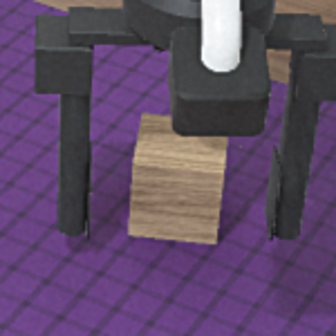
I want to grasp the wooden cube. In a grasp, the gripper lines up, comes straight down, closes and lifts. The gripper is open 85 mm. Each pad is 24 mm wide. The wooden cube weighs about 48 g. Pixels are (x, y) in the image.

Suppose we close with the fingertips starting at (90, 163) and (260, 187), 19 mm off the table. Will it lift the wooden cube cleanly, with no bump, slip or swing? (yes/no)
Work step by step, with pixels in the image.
Way in: clear.
The fingers overlap it by 24 mm from their tips.
Width at the pads: 43 mm
Once gripped, the pads press on it head-on.
Weight: about 48 g
Center of mass: (178, 178), 6 mm horizontally from the middle of where it's gripped
The pads can hold that.
Answer: yes
